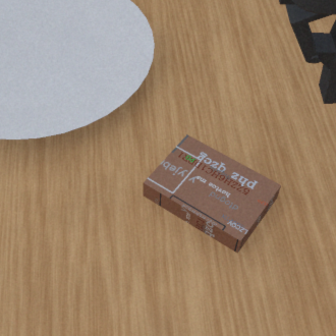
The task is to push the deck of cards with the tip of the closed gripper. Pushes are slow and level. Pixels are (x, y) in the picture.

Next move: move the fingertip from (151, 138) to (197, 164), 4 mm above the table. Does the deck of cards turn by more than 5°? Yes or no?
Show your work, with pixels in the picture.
In the picture, it goes mostly right.
The center of mass is at (210, 190).
The push's line passes above the center of mass.
Pushing right, above the center of mass, turns it clockwise.
Answer: Yes
